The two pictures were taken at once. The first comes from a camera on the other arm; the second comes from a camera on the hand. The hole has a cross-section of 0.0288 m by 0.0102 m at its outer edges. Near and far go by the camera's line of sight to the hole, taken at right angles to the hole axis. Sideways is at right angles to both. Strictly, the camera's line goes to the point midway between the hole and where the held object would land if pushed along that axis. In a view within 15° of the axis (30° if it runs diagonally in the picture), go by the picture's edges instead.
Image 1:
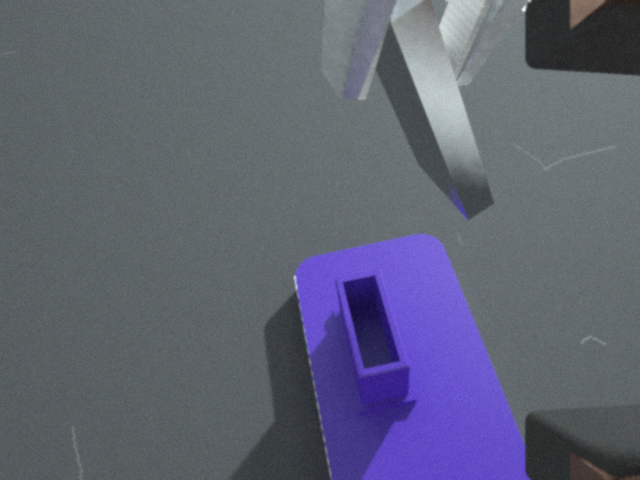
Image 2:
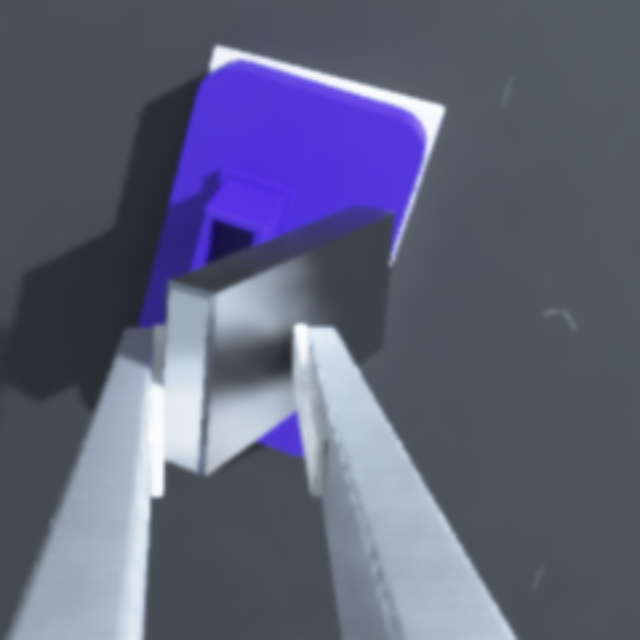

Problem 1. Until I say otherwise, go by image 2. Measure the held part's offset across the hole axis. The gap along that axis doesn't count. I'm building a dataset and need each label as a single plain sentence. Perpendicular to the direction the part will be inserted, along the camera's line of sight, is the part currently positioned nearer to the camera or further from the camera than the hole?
It is positioned nearer to the camera.

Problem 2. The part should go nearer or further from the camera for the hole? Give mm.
Further, 27.8 mm.

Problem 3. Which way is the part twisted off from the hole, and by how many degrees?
Counterclockwise, 13°

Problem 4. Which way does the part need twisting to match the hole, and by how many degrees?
Clockwise, 13°

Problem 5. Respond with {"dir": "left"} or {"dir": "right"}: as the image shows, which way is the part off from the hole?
{"dir": "right"}

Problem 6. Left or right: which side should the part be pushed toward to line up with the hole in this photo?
left

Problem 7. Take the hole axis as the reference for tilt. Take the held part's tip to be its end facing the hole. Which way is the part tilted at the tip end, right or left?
Right
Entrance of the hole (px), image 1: [369, 319]
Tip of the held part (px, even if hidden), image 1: [454, 184]
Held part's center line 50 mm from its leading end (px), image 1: [399, 42]
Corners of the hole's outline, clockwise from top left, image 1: [342, 282], [375, 274], [400, 361], [363, 369]
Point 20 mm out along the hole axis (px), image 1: [366, 281]
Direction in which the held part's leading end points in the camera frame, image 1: [0.42, 0.53, 0.74]
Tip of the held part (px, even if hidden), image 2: [371, 275]
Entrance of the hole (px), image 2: [218, 282]
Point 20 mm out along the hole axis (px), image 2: [193, 319]
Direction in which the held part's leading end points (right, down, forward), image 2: [0.55, -0.11, 0.83]
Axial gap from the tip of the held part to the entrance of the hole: 2.27 cm
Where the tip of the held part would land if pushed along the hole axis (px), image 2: [383, 234]
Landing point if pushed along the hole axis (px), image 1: [448, 233]

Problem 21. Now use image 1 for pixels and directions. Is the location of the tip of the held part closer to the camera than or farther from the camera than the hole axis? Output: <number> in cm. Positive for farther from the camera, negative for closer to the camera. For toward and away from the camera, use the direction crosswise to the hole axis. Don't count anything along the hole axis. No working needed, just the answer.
3.21
